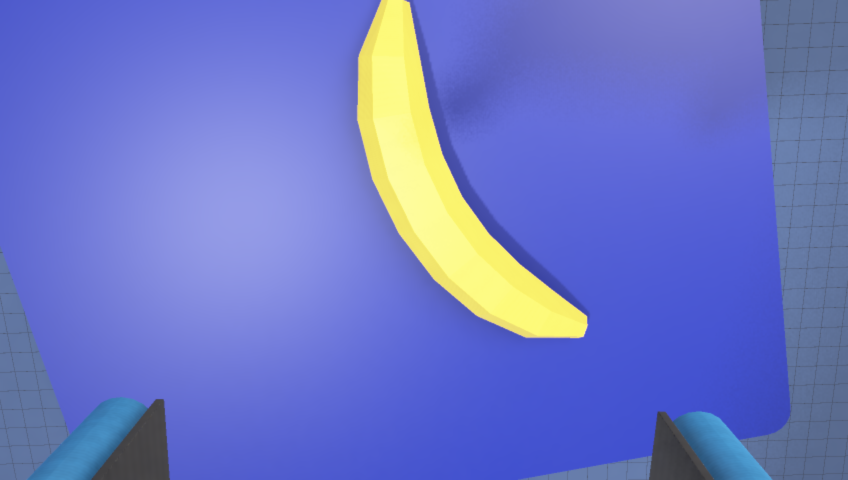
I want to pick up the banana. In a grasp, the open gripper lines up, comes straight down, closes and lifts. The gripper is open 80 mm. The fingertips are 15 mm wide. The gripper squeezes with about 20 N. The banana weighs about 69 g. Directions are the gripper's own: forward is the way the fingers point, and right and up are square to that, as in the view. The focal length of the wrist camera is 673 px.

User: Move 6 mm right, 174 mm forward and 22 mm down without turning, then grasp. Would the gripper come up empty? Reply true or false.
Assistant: true

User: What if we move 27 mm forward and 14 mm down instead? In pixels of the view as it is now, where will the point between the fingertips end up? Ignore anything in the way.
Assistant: [410, 437]

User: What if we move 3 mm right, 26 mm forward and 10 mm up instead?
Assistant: [429, 329]

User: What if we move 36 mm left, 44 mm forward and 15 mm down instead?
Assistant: [255, 399]

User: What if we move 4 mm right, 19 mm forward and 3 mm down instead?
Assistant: [432, 408]

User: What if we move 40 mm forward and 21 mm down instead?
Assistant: [412, 433]

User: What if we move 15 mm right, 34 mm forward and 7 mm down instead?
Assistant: [483, 390]

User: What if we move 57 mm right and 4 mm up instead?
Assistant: [755, 433]
